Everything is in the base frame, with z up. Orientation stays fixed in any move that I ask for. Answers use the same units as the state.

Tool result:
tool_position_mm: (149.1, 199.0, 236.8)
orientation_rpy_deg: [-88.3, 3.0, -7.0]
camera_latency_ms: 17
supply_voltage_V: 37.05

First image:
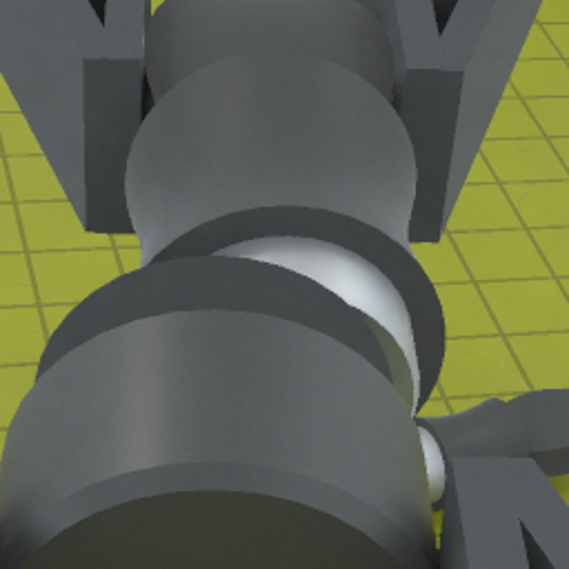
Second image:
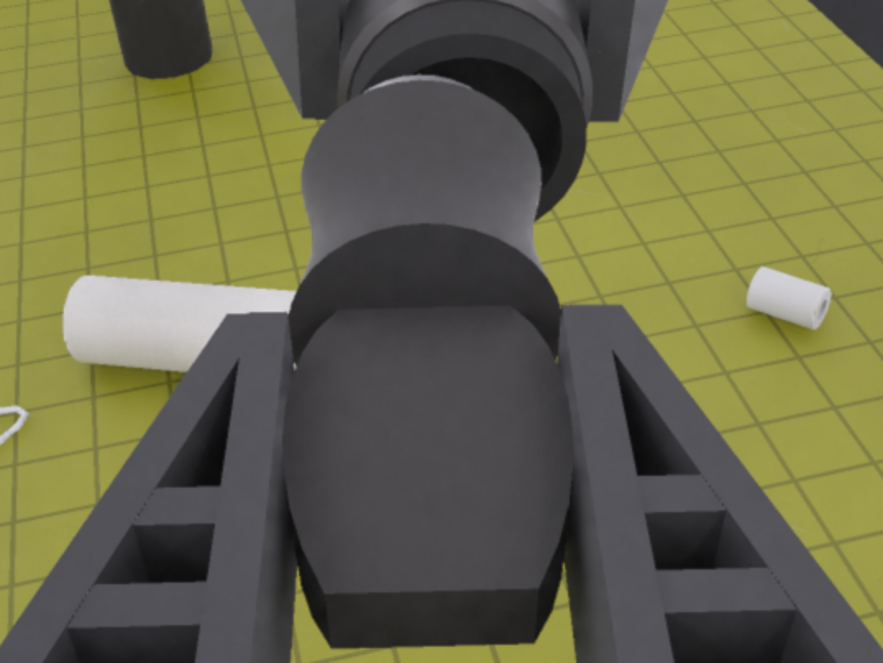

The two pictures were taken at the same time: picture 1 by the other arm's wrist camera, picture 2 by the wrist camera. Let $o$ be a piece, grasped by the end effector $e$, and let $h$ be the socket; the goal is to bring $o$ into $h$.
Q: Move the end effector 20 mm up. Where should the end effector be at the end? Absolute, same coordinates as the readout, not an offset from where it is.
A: (149.1, 199.0, 256.8)
